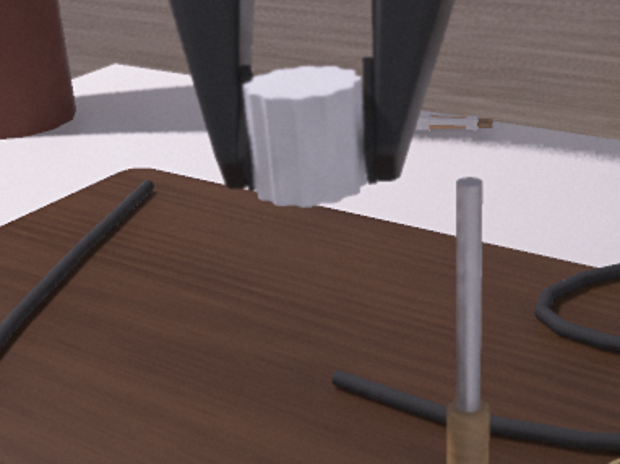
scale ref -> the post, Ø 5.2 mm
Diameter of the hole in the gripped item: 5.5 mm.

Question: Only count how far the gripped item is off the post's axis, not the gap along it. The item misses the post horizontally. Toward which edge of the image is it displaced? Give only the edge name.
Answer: left
